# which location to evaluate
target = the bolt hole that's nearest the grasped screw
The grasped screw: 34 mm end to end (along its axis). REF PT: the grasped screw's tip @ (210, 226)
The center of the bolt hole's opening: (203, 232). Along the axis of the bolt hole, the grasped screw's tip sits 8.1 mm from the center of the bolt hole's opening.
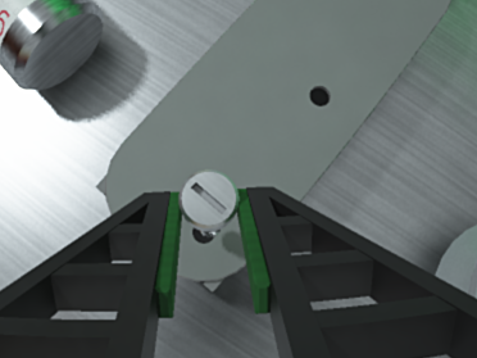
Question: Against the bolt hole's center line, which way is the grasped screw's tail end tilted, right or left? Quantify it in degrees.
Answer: Right, 1°
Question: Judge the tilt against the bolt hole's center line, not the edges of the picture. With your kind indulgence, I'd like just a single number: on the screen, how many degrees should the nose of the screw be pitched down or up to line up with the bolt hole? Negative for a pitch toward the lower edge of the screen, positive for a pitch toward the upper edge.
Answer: +4°
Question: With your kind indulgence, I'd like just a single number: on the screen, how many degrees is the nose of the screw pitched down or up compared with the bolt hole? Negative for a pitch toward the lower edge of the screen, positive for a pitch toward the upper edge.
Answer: -4°
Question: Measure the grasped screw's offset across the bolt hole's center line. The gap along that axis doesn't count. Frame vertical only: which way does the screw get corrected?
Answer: Toward the bottom
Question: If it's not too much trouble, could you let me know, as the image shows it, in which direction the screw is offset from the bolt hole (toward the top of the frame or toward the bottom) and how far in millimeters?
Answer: Toward the top of the frame, 0.8 mm
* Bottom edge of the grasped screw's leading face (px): (210, 237)
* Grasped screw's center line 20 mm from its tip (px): (209, 212)
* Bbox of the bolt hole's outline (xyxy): [192, 220, 215, 243]
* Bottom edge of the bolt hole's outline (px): (203, 243)
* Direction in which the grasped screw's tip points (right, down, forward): [0.03, 0.30, 0.95]
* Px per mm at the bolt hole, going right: 4.2
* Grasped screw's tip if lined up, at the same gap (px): (202, 230)
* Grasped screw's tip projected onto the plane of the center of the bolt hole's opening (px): (210, 228)
